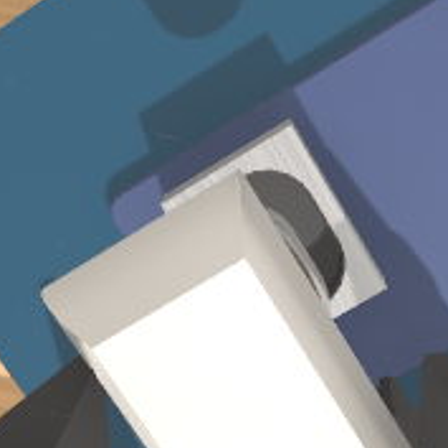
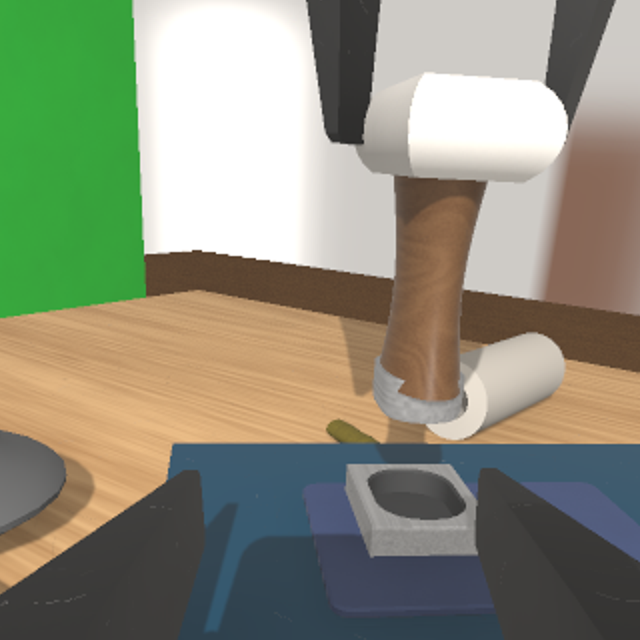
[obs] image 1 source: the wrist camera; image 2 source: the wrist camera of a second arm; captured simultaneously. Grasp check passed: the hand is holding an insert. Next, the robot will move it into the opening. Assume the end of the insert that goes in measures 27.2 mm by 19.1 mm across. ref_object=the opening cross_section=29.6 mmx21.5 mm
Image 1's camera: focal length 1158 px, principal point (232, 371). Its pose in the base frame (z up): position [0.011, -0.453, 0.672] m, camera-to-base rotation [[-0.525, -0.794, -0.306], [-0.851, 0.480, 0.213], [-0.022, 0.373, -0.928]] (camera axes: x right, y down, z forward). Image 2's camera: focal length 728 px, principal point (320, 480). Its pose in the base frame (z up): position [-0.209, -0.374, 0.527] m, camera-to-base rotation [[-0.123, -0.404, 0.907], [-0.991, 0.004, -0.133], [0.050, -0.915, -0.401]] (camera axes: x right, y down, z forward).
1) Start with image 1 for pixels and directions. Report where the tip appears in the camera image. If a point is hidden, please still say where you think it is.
(261, 277)
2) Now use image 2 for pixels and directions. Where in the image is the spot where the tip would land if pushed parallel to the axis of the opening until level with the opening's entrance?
(405, 489)
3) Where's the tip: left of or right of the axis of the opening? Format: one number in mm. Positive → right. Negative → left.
-2.5
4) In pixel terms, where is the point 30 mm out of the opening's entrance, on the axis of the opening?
(428, 378)
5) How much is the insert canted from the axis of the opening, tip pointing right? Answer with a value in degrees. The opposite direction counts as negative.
0
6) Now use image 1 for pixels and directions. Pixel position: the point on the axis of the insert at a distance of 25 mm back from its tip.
(261, 324)
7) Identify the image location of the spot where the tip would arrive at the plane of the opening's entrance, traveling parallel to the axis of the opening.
(260, 243)
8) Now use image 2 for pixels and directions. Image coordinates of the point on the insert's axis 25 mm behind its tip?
(425, 303)
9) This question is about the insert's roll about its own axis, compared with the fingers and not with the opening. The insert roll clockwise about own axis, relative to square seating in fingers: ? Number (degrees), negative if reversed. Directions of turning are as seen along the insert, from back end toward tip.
-31
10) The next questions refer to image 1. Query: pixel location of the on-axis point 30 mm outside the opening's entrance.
(277, 294)
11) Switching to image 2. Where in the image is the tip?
(414, 406)
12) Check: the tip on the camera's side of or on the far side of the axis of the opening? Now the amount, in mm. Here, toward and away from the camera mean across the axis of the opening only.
1.4 mm to the far side
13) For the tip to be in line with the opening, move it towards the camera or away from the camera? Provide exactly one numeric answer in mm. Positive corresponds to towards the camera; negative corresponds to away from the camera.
1.4
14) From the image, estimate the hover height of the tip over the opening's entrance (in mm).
22.4
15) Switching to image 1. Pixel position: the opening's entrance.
(275, 247)
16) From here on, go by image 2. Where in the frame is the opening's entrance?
(415, 492)
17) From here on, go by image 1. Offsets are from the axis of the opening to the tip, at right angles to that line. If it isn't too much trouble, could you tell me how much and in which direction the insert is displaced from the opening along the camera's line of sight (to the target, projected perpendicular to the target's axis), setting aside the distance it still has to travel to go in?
0.8 mm toward the camera
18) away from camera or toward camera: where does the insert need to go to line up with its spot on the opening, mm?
away from camera, 0.8 mm
